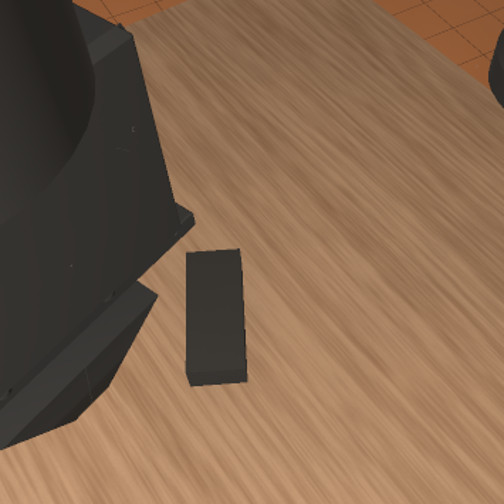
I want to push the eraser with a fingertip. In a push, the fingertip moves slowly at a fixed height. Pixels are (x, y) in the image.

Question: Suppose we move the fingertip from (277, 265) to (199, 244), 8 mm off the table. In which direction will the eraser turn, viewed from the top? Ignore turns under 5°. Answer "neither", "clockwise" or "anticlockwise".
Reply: anticlockwise
